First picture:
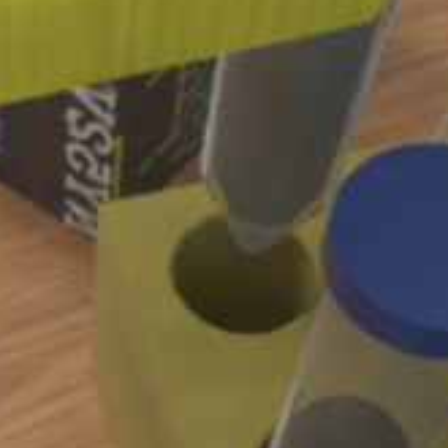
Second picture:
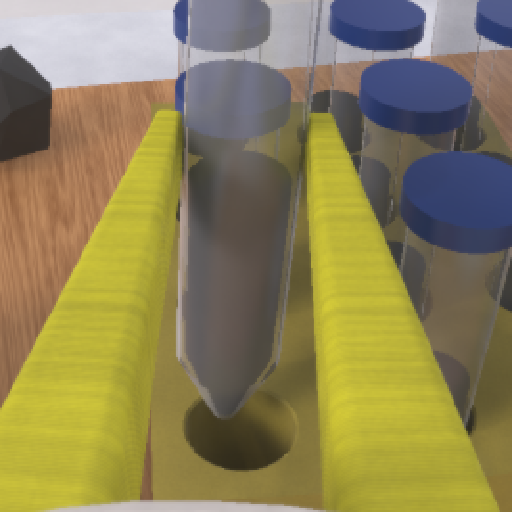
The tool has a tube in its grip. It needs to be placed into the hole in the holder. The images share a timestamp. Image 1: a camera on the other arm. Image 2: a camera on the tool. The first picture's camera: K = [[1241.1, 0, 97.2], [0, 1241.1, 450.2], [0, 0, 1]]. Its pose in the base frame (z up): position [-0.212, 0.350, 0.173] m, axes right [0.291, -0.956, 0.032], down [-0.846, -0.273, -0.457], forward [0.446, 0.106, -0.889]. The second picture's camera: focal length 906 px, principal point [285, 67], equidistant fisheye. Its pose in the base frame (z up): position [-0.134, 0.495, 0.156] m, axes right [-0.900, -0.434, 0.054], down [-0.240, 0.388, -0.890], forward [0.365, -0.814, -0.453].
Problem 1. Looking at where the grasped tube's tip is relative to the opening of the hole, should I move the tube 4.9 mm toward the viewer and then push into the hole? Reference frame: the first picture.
No. Tilt the tube's rear end 2 degrees away from the viewer, pivoting on its leading end. Then make that move, and slide it straight in.
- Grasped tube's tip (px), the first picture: [252, 240]
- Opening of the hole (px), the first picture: [245, 271]
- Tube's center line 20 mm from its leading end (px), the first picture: [268, 175]
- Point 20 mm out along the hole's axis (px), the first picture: [260, 206]
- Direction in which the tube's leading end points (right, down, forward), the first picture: [-0.03, 0.42, 0.91]
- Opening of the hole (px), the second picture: [241, 426]
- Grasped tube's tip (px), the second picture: [224, 409]
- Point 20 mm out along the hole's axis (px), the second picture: [243, 373]
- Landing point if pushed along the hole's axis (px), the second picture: [224, 419]
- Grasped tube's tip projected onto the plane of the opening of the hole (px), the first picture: [250, 252]
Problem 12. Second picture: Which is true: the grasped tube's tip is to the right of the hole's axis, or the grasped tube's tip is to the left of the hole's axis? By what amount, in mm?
4.4 mm left
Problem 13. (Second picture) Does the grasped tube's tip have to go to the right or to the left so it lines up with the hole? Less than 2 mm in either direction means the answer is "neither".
Right
